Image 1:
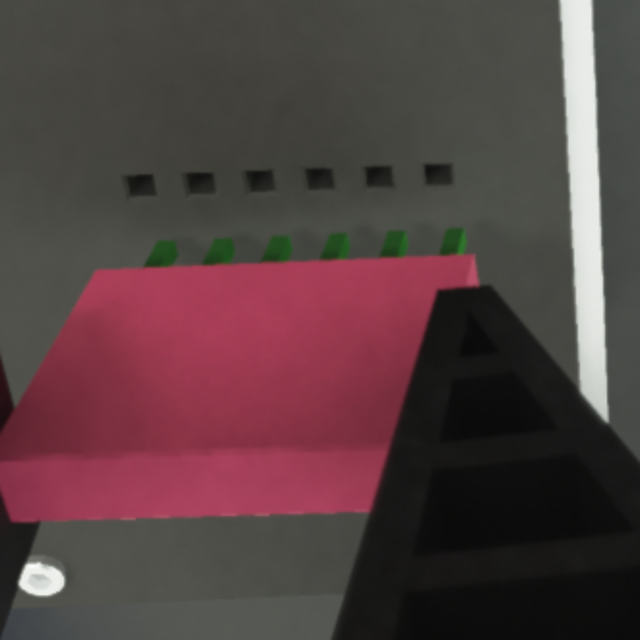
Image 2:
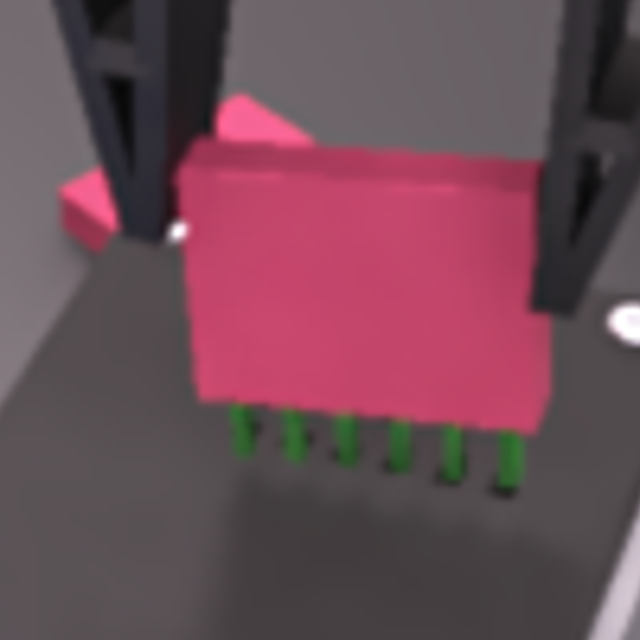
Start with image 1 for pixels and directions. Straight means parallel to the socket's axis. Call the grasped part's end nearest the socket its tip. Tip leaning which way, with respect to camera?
Away from the camera.

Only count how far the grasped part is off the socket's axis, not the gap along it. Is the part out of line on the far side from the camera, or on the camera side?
On the far side from the camera, 3.7 mm.

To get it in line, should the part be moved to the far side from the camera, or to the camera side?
To the camera side, 3.7 mm.

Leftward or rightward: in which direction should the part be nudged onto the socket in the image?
Leftward

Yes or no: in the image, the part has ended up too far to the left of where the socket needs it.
No

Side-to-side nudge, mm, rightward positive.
-2.7 mm

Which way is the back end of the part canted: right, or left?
It's canted left.

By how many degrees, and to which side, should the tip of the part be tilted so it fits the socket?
7° to the left

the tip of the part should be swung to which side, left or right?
left

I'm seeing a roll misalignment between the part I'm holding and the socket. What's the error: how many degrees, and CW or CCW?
4° CCW

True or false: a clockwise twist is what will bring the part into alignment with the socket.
True

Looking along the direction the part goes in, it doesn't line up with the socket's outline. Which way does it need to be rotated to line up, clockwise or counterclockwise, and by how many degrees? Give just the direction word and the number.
clockwise 4
